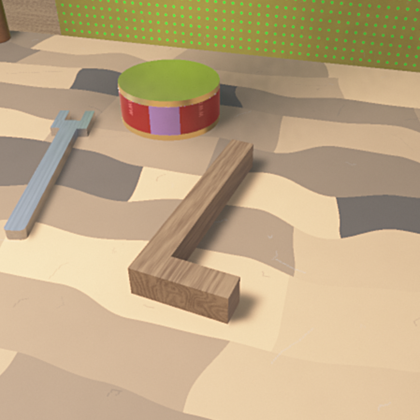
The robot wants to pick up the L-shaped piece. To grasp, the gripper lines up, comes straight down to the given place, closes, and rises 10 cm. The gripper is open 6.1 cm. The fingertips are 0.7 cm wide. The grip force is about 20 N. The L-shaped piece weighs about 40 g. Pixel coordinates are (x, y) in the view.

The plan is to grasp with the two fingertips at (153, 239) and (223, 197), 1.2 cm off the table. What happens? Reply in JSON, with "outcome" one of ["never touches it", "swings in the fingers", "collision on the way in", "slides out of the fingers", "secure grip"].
{"outcome": "collision on the way in"}
